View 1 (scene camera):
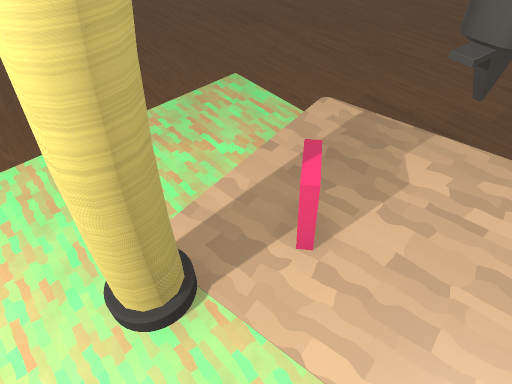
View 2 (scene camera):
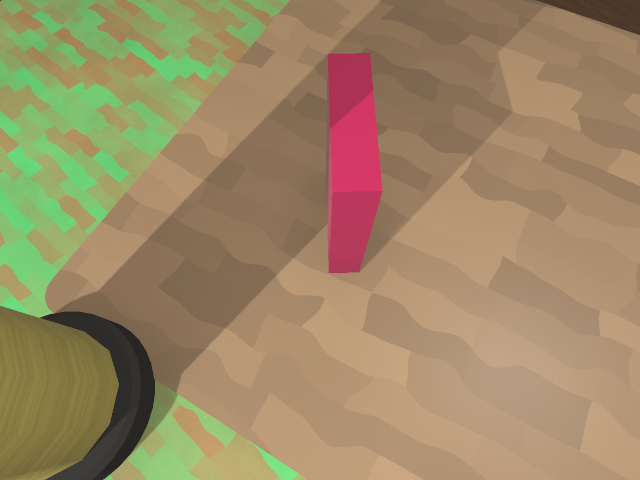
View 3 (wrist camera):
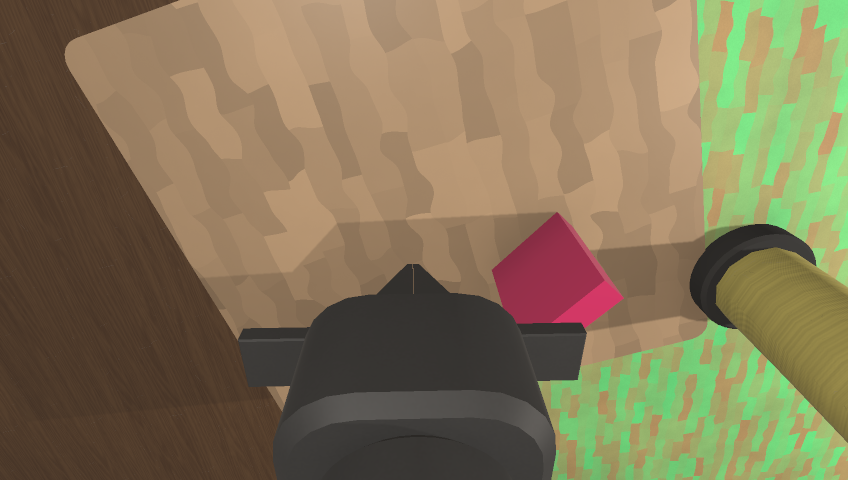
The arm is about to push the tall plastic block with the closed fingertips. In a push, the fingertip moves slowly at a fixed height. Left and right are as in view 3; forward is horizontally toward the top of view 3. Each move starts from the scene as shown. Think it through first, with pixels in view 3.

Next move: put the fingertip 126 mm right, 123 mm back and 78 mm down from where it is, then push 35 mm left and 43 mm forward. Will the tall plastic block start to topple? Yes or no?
Center of mass: (547, 281)
Path: (605, 366) to (560, 314)
The push is 95 mm up, and the edge of the base is 11 mm past the center of mass.
Tipping takes table friction over about 0.1, and most tables have more.
Answer: Yes

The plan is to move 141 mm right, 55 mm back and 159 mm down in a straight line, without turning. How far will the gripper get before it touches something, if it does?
Path of the gripper's tip: (413, 270) to (601, 222)
Height above the table: 173 mm to 14 mm
After 167 mm, the body of the gripper hits the tall plastic block at (604, 280).
Answer: About 167 mm
